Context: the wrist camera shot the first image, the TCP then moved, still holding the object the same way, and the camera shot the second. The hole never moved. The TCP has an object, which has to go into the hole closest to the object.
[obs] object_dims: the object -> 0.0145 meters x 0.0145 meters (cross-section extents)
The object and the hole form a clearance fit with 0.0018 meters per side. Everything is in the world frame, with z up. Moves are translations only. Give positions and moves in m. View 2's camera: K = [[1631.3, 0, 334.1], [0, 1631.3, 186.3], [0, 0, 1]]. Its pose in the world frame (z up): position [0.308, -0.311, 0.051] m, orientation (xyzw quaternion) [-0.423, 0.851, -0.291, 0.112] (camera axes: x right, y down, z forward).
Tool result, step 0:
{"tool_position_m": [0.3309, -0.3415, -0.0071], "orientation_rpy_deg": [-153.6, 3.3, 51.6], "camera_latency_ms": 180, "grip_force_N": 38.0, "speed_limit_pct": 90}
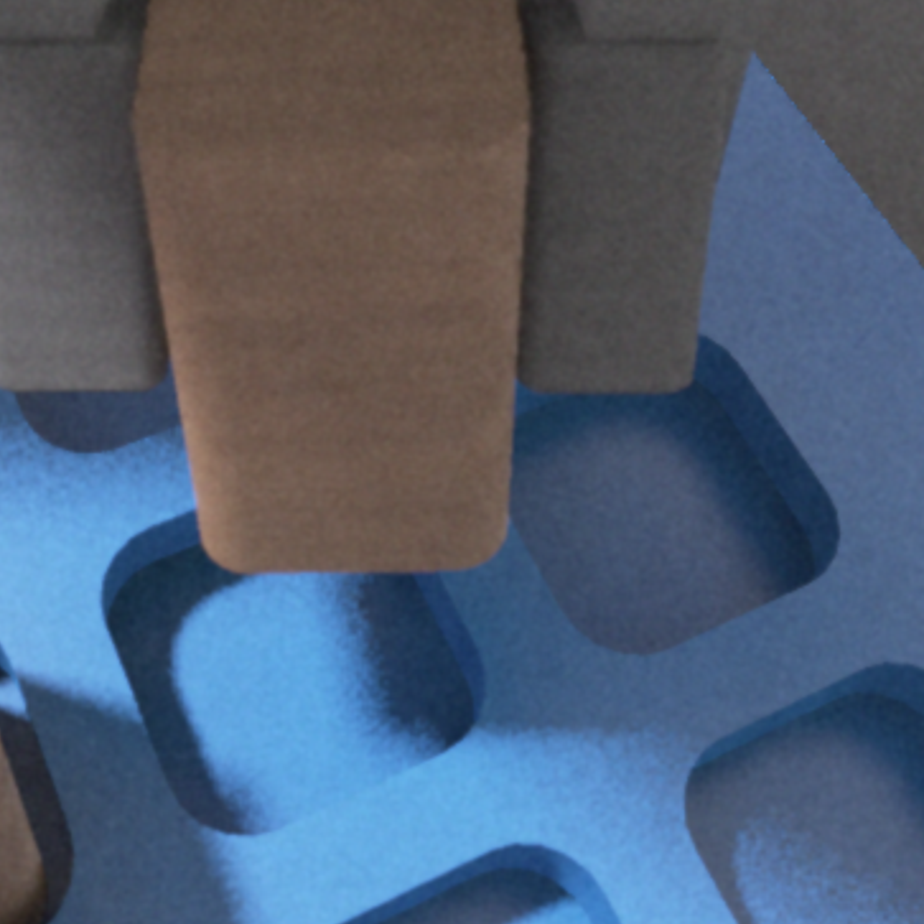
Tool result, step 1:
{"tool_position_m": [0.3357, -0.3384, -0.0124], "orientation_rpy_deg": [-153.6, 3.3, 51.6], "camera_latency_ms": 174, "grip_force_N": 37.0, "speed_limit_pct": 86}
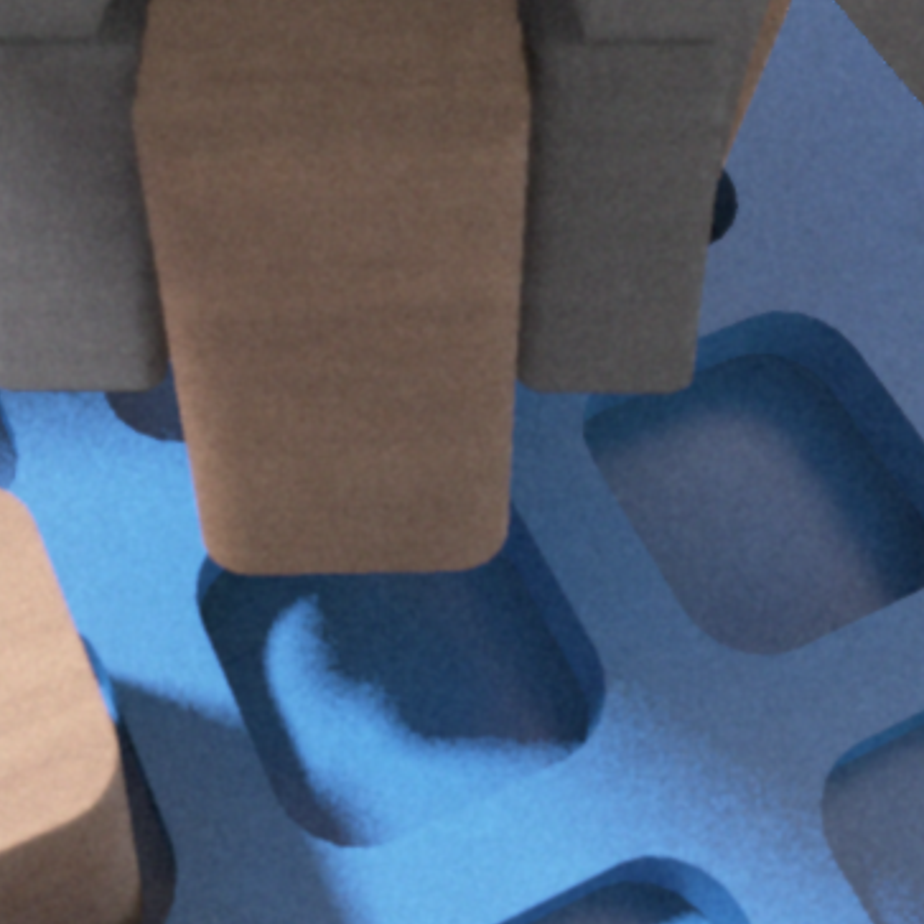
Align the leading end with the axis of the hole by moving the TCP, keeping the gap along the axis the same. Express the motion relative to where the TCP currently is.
[-0.0065, 0.0015, 0.0000]
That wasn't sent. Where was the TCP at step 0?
[0.3309, -0.3415, -0.0071]
